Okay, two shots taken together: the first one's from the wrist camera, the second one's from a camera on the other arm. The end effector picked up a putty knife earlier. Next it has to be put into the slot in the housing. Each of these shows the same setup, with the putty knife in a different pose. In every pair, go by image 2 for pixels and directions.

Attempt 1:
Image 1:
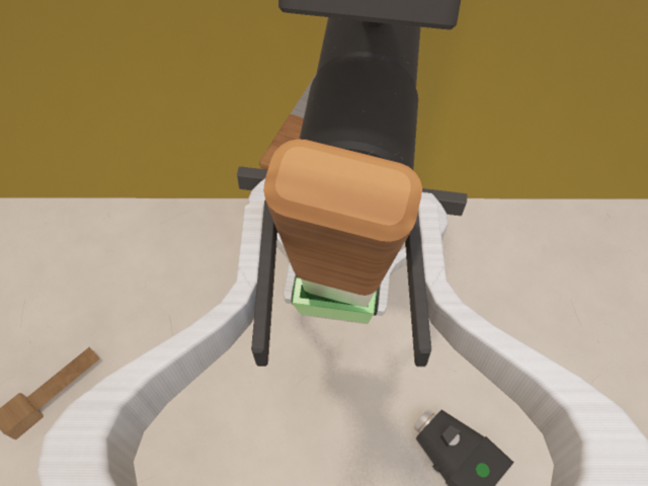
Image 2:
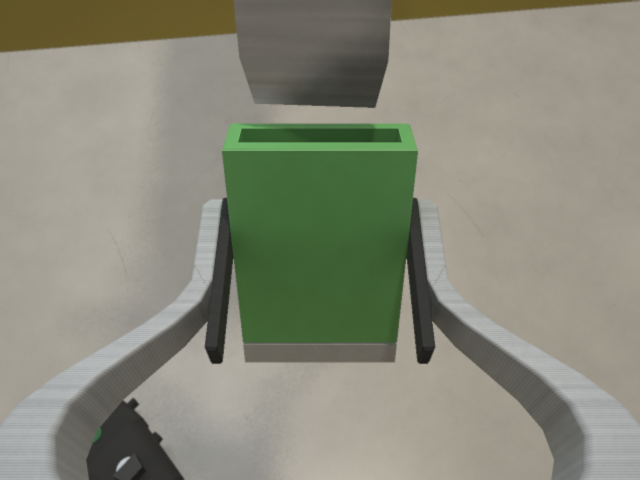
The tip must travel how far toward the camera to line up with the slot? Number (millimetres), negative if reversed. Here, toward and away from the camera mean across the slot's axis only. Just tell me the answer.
+2
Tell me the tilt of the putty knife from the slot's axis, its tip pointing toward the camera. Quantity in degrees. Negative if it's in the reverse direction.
0.0

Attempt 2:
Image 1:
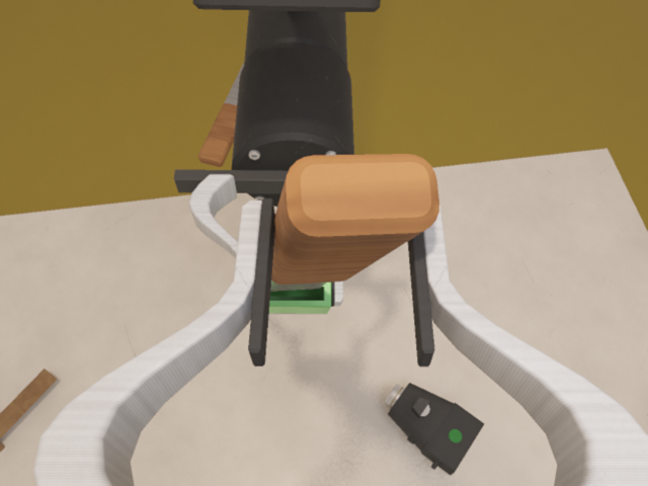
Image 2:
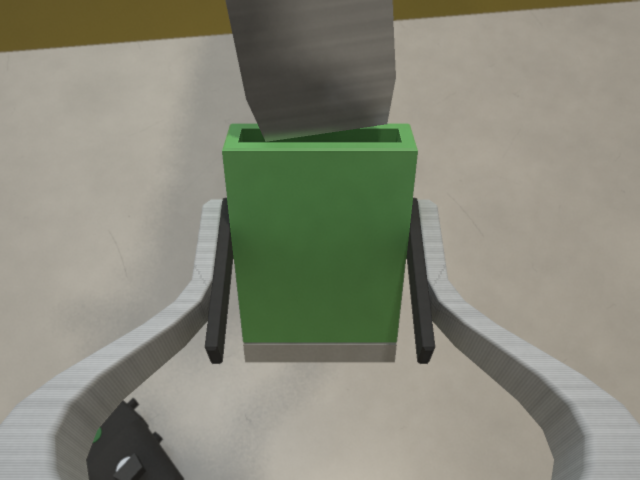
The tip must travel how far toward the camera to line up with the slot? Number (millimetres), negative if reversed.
-2
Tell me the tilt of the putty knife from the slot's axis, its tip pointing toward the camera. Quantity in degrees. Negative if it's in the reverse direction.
-0.4

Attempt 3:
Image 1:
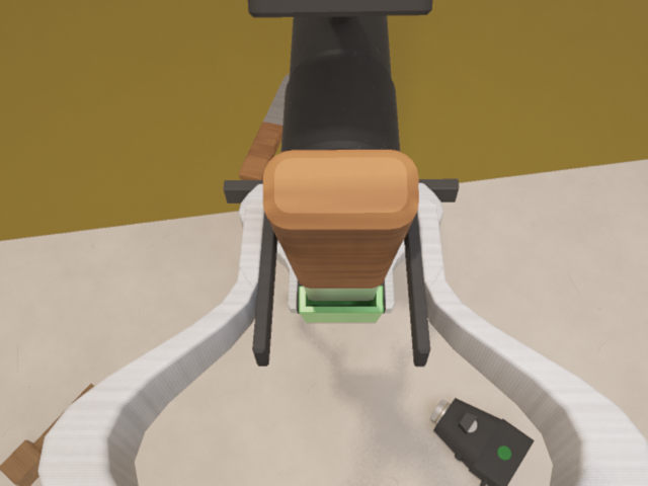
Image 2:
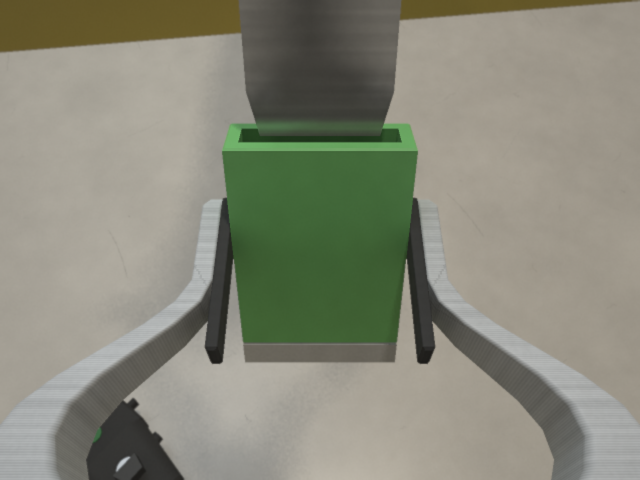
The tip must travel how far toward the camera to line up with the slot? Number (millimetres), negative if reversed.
0
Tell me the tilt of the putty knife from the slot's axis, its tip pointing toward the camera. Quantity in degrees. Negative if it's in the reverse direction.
0.0
